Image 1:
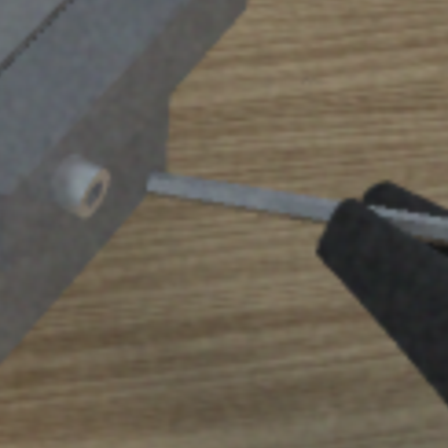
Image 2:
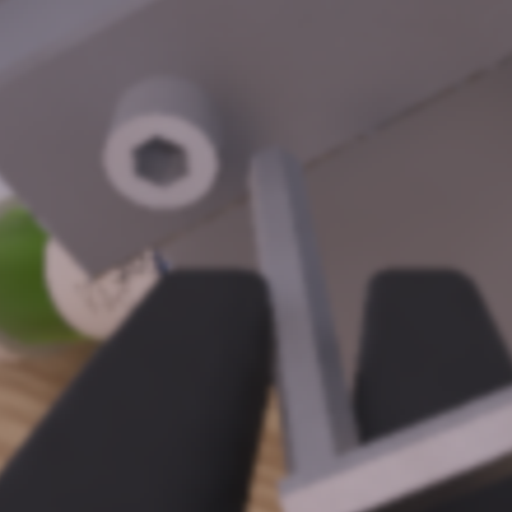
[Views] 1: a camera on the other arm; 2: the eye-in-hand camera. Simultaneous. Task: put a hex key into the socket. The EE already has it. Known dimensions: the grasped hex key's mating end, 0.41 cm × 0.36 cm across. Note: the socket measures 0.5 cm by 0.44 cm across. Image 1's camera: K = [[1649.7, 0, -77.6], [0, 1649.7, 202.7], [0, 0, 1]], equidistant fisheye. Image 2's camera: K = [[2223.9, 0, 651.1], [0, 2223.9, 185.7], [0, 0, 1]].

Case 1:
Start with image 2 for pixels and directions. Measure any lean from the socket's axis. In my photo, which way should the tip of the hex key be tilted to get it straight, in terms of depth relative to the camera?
Toward the camera

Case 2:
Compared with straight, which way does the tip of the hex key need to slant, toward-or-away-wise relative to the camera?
Toward the camera

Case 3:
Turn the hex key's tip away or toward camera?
toward

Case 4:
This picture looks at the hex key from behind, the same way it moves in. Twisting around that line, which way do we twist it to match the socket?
Counterclockwise.

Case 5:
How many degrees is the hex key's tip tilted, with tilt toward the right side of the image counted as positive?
-4°

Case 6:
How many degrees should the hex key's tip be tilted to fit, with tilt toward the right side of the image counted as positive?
4°

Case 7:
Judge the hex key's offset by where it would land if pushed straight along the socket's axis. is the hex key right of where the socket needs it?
yes

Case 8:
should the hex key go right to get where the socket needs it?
no

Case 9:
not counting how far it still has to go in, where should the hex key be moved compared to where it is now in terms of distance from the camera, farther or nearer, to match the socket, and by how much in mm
farther, 4.1 mm

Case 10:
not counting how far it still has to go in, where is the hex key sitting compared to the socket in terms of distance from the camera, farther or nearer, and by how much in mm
nearer, 4.1 mm

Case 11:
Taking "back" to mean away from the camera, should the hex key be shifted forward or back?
back
